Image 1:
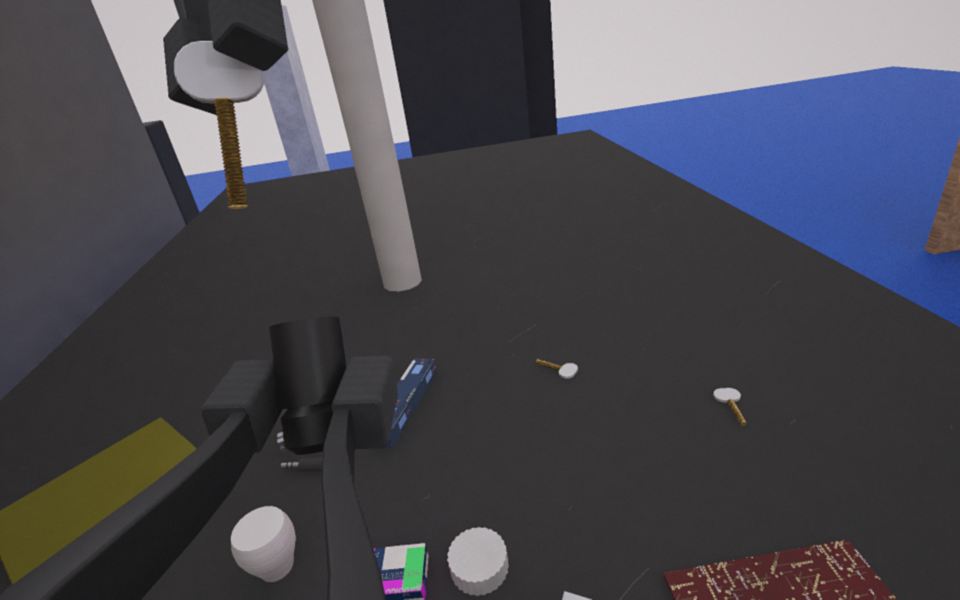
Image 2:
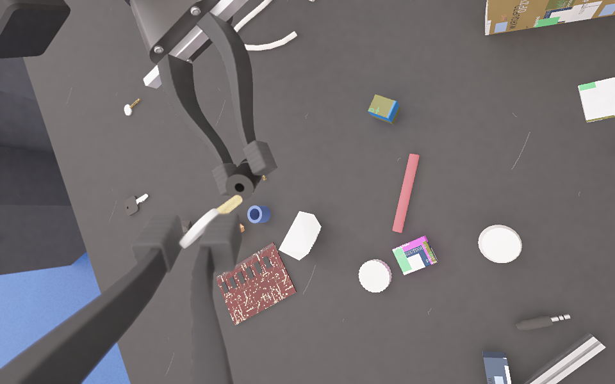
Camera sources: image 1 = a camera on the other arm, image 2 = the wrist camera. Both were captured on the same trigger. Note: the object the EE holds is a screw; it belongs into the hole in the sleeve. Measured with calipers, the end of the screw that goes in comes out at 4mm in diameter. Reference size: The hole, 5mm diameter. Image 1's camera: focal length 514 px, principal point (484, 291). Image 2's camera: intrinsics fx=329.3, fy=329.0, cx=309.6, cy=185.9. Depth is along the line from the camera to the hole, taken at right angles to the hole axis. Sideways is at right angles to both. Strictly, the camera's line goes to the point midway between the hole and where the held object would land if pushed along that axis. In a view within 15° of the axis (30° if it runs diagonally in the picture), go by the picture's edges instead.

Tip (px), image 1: (238, 207)
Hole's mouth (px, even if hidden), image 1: (305, 322)
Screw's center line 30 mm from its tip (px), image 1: (219, 66)
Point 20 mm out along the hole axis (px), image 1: (292, 232)
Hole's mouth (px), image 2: (239, 187)
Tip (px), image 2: (238, 199)
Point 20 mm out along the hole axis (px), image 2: (226, 206)
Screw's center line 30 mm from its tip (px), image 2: (197, 229)
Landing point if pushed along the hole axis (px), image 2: (253, 174)
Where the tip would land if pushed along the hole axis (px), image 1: (253, 330)
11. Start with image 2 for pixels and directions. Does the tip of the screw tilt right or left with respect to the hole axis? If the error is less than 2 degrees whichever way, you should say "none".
Right
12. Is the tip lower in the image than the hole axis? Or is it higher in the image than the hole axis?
Higher
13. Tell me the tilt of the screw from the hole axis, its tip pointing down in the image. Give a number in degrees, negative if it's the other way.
6
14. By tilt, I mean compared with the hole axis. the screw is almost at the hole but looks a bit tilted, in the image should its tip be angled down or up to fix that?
its tip should be angled up.
